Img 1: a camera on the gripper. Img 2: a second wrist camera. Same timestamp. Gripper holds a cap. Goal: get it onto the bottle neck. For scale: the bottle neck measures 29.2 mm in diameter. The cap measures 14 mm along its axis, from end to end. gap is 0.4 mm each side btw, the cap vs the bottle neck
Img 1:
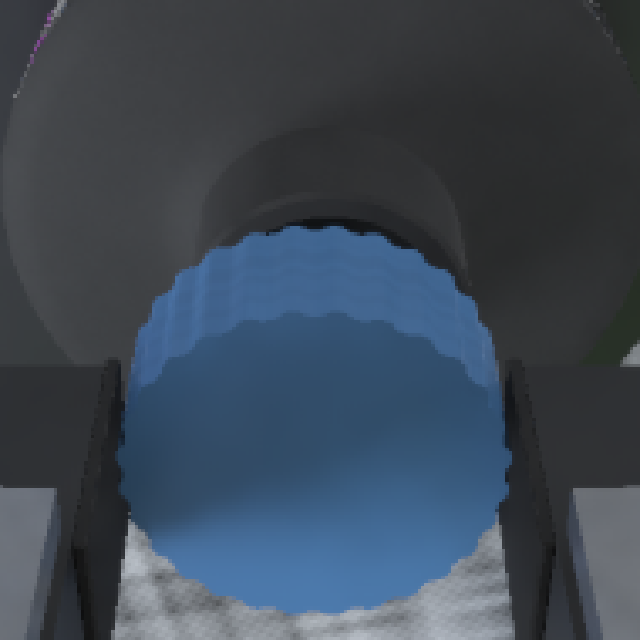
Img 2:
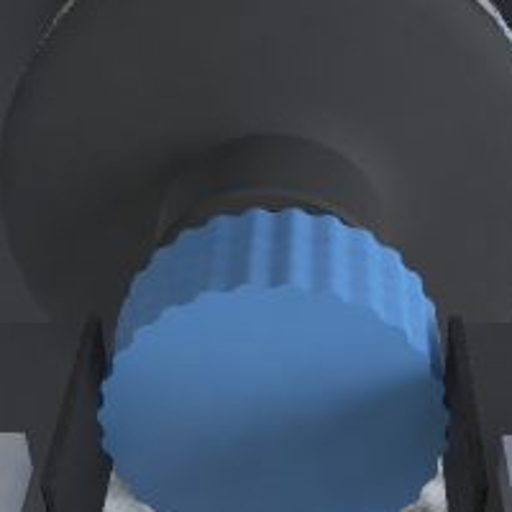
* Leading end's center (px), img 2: [278, 349]
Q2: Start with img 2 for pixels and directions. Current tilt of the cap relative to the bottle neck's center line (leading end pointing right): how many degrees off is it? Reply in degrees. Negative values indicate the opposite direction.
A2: -0.1
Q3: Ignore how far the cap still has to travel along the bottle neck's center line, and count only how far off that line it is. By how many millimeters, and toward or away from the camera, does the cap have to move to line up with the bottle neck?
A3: 0.7 mm away from the camera.
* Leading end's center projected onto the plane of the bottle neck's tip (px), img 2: [281, 296]
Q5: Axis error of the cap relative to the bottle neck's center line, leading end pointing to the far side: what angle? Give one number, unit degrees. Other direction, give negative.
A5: 0.0
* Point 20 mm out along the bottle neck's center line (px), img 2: [259, 408]
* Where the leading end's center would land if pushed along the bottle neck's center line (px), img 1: [314, 323]
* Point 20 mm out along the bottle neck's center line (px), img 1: [331, 440]
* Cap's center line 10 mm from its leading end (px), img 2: [274, 406]
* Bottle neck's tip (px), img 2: [268, 300]
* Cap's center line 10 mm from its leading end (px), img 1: [314, 447]
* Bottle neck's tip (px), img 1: [329, 318]
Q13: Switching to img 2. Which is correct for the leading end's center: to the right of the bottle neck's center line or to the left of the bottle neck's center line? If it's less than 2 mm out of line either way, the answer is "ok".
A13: ok
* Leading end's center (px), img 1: [314, 383]
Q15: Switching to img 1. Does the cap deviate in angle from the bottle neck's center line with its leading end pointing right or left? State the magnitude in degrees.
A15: 0.1° right
